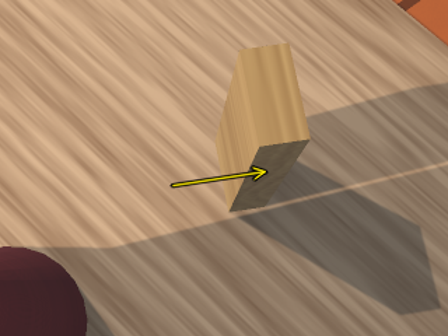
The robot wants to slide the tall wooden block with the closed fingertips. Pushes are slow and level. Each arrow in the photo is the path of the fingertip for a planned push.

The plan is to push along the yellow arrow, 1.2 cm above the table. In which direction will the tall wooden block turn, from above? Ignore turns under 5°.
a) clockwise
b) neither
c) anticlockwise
c
